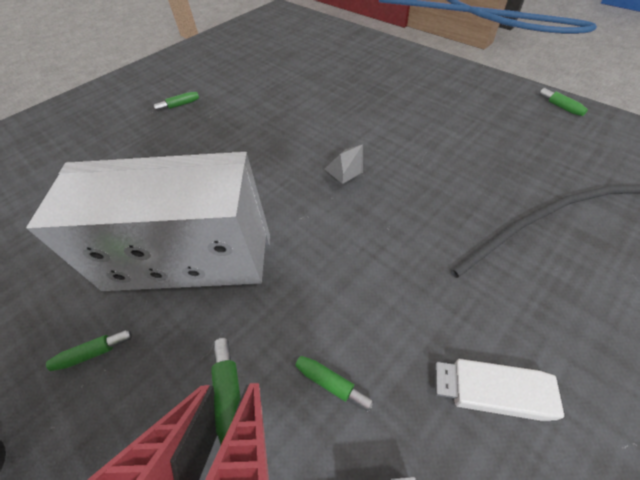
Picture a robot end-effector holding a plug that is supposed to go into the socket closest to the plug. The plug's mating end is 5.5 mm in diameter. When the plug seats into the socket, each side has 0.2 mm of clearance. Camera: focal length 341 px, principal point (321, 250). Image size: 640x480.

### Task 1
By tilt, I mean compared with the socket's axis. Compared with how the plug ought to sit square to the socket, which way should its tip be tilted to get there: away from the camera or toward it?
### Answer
Toward it
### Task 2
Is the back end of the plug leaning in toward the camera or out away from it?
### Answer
toward
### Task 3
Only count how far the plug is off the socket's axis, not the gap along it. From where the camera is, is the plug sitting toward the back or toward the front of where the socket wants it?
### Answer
front
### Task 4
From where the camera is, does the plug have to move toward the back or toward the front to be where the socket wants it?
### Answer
back
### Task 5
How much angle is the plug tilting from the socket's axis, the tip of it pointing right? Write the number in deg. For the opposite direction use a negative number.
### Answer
-11
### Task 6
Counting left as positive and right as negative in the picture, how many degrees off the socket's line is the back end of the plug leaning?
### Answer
-11°
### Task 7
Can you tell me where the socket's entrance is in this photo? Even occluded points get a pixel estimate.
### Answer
(220, 249)
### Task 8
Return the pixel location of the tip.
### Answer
(221, 341)
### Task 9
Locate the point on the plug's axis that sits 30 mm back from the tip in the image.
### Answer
(229, 420)
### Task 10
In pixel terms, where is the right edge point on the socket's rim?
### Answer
(226, 250)
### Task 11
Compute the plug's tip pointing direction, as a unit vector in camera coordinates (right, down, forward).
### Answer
[-0.30, -0.64, 0.71]
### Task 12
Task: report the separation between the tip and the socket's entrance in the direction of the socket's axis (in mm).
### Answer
46.0 mm
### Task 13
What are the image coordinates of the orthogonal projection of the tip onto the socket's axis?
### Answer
(202, 345)
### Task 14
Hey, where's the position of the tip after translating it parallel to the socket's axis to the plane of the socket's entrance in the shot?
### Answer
(235, 243)
